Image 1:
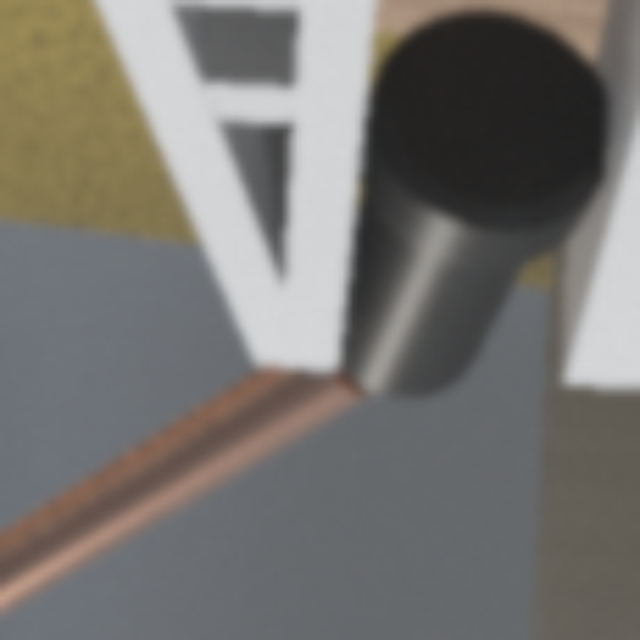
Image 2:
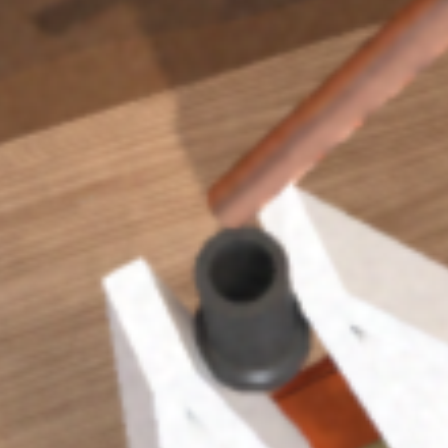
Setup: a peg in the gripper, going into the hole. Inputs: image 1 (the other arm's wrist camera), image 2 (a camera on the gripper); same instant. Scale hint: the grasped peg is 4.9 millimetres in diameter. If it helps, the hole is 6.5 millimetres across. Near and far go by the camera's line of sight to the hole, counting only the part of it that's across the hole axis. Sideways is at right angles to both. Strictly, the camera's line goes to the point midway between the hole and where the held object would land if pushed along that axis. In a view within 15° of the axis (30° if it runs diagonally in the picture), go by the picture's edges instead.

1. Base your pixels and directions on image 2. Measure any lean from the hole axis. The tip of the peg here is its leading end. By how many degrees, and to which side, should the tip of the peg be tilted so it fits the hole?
30° to the right

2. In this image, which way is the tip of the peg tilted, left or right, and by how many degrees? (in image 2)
Left, 30 degrees

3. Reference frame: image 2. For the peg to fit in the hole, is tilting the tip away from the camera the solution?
Yes

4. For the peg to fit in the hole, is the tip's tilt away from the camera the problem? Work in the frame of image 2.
No

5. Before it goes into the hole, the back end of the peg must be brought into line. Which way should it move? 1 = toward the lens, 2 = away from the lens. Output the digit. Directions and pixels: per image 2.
1

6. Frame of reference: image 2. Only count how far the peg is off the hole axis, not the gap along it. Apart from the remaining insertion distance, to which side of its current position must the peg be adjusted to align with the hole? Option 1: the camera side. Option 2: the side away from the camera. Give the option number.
1

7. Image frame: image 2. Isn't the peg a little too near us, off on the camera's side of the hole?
No

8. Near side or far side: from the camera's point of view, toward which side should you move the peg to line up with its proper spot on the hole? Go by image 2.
Near side
